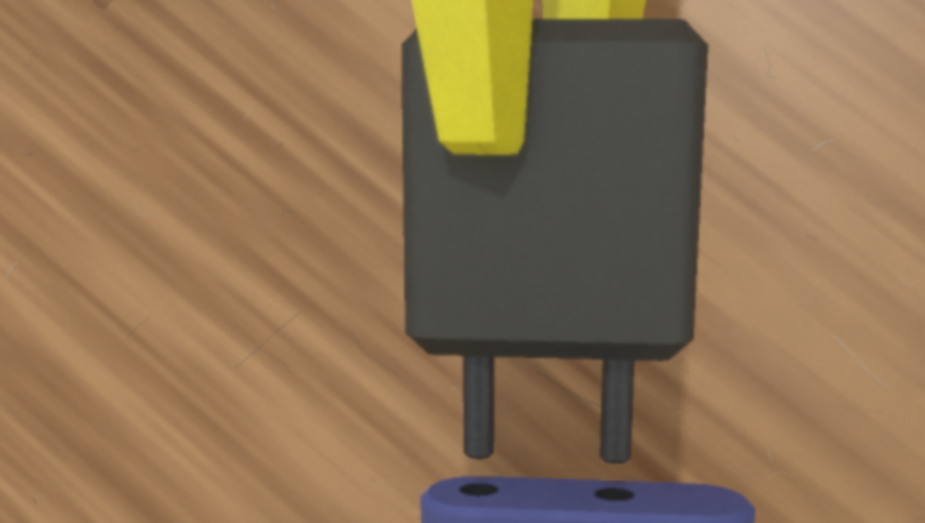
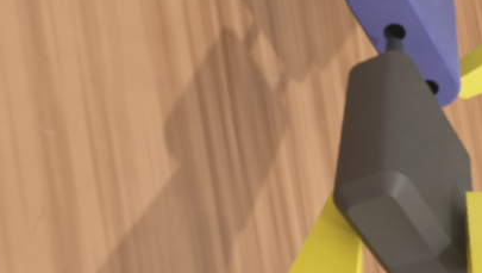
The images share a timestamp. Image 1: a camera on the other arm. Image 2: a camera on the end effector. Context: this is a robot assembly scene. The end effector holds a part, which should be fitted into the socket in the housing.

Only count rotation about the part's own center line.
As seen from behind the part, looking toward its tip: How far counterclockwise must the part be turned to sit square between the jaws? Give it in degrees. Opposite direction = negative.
-26
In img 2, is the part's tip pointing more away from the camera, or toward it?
away
